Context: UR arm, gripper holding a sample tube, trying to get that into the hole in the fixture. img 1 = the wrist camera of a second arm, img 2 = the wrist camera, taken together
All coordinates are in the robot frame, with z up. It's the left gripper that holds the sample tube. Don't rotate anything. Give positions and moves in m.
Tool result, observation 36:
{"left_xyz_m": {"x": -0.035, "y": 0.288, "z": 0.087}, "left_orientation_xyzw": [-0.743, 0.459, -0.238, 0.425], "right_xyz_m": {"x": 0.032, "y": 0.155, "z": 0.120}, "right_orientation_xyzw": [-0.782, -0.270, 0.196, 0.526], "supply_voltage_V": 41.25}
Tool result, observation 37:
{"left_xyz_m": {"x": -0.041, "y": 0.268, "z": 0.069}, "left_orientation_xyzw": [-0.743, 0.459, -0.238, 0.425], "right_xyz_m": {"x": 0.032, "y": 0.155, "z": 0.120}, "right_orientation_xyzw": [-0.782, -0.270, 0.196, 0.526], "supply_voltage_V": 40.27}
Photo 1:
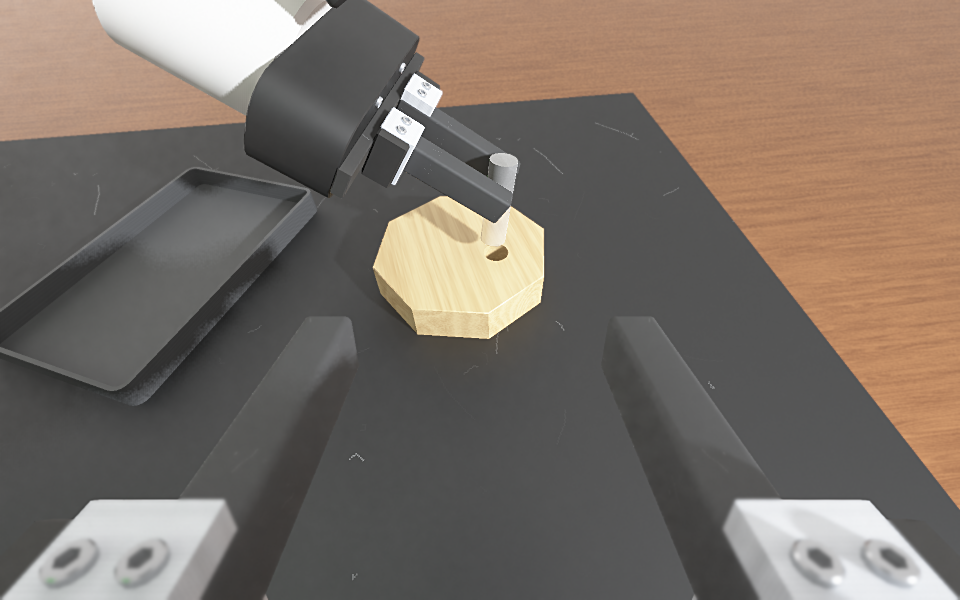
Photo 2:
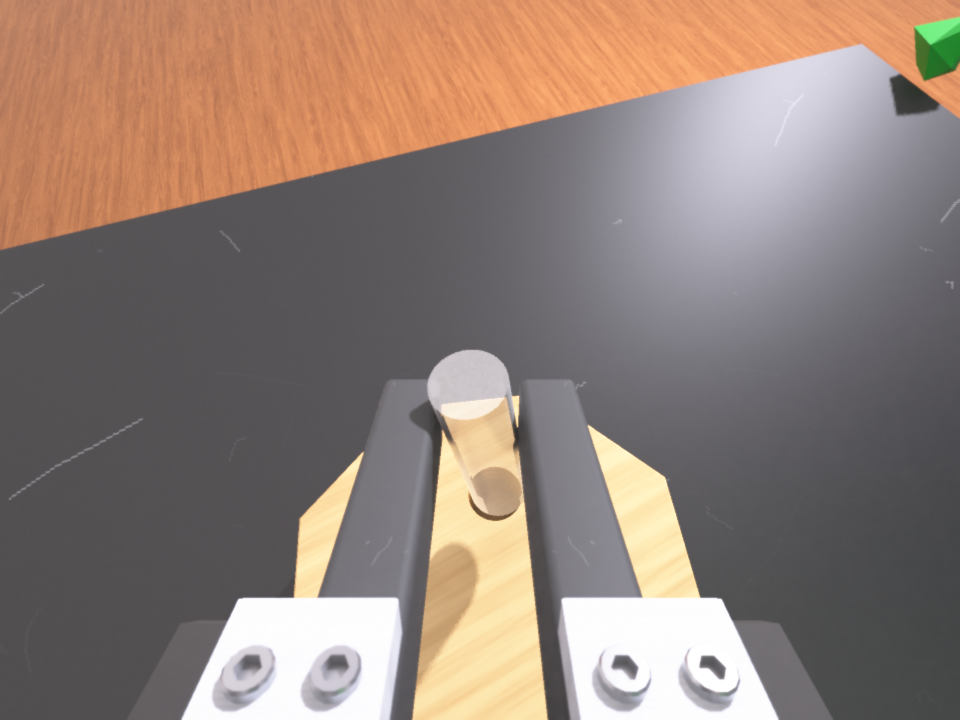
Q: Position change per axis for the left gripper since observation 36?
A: {"x": -0.006, "y": -0.020, "z": -0.018}
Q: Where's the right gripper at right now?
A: {"x": 0.032, "y": 0.155, "z": 0.120}
